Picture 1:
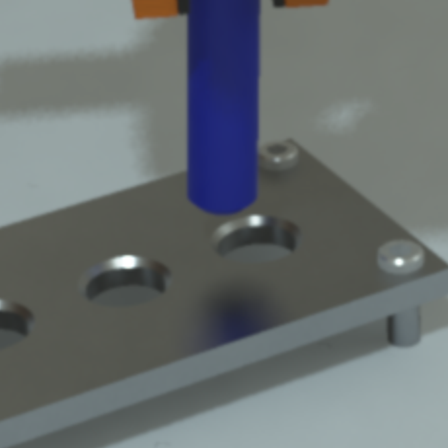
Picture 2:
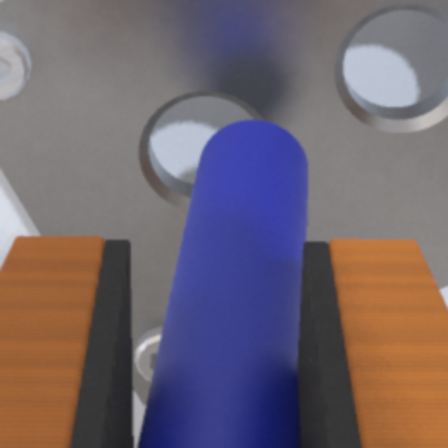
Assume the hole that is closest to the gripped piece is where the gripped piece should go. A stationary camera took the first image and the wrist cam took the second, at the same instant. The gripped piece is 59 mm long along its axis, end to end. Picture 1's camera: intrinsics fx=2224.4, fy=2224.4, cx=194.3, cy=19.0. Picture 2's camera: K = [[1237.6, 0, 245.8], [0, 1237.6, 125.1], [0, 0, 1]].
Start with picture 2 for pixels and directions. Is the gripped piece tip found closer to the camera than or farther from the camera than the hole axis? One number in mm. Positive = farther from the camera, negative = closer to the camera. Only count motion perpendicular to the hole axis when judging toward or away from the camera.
-3
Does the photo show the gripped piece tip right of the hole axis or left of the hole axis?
Right
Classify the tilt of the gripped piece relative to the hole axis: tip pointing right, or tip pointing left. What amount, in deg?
Right, 5°
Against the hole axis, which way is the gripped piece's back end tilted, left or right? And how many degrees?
Left, 5°
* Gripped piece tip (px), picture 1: (222, 202)
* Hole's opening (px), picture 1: (256, 239)
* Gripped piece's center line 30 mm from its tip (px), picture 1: (223, 17)
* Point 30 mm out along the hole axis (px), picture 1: (242, 59)
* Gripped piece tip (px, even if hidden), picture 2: (254, 163)
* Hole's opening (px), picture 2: (206, 153)
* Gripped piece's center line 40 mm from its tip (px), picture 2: (222, 424)
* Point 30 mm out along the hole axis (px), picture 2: (202, 313)
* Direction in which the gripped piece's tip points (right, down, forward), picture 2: [0.06, -0.41, 0.91]
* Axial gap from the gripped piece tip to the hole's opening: 8 mm
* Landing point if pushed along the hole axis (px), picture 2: (252, 128)
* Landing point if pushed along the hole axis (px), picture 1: (226, 251)
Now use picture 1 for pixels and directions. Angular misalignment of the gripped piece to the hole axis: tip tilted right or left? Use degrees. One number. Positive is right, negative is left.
-5
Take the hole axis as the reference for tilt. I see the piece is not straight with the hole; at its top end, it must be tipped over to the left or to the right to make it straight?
It must be tipped to the left.
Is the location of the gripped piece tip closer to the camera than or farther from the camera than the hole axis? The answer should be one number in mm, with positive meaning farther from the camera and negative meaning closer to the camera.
-3
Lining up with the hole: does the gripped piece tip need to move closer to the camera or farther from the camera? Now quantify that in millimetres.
Farther, 3 mm
